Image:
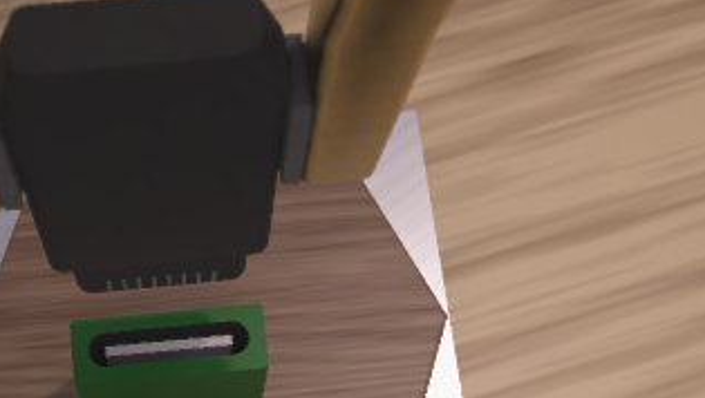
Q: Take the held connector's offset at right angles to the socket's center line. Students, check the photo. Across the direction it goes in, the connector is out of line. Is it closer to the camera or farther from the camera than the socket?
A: Farther
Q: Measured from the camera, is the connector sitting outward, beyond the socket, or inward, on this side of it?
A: Outward
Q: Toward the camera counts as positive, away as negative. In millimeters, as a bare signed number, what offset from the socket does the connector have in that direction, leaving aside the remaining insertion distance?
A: -5.9
